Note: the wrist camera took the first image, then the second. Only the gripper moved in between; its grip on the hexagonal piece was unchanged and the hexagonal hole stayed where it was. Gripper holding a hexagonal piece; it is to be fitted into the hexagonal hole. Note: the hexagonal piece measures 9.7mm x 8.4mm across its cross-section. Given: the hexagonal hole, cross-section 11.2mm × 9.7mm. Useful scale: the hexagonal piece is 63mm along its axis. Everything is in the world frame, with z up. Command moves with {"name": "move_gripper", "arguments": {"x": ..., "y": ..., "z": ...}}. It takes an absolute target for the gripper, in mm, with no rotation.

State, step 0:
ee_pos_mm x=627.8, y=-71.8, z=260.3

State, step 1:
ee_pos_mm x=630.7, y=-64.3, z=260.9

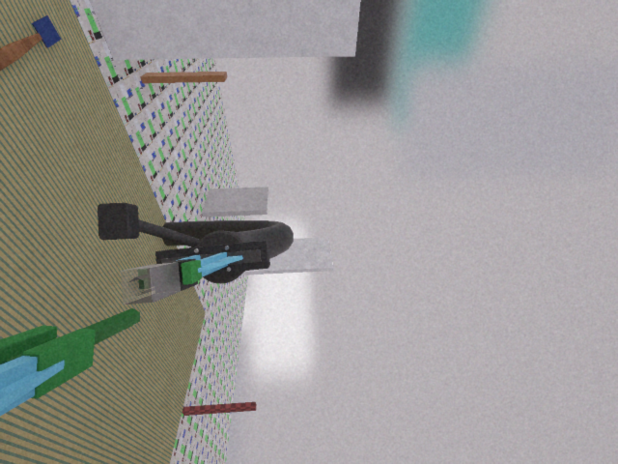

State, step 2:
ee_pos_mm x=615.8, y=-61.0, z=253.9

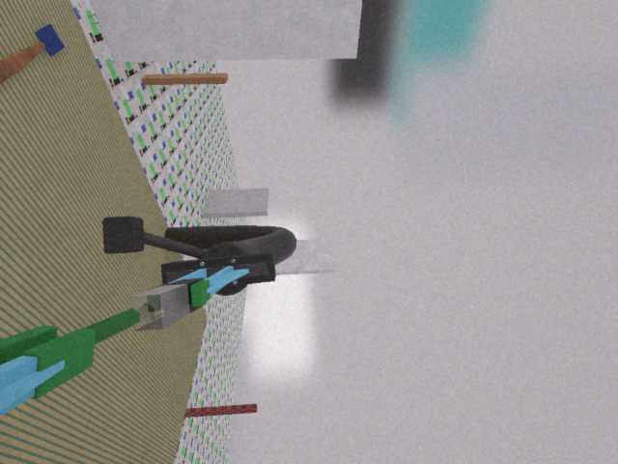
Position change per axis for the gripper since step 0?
x=-12.0, y=10.8, z=-6.4
